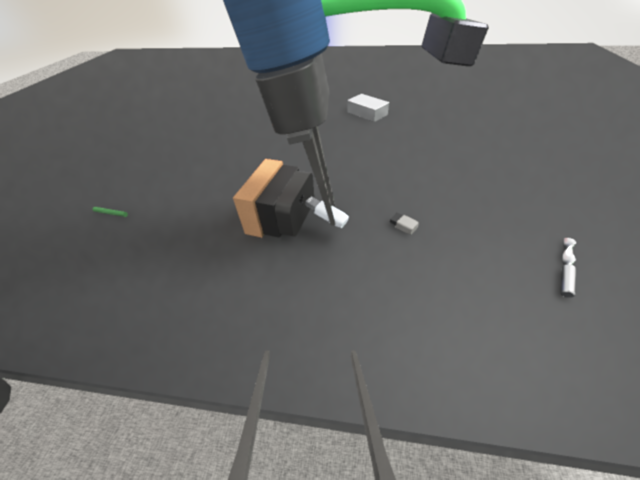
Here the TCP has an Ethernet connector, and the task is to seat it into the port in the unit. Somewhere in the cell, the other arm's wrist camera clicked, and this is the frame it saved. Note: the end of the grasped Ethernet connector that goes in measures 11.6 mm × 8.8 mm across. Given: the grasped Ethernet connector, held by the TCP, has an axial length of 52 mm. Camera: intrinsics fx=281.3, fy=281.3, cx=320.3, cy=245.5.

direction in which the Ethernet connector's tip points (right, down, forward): [-0.82, -0.52, 0.23]
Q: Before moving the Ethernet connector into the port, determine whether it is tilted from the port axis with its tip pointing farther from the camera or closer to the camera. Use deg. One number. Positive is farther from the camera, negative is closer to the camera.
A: 4
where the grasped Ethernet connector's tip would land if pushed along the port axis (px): [301, 199]
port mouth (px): [301, 198]
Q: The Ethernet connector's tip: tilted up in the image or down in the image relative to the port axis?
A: up
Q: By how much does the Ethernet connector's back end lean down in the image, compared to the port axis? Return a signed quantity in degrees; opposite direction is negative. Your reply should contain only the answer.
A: 19
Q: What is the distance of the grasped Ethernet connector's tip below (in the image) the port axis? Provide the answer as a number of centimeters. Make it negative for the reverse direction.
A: 0.08
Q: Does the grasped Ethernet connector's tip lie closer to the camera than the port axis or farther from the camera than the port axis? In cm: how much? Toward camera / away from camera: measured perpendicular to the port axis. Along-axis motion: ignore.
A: Unclear from this view: probably between 0.70 cm closer and 0.90 cm farther. A closer look or another angle would help.
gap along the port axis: 0.92 cm
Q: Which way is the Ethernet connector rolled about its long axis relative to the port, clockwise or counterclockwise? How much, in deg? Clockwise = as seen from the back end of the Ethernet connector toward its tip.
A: Unclear from this view: probably between 36 degrees clockwise and 12 degrees counterclockwise. I'd look again from closer, or from another side.
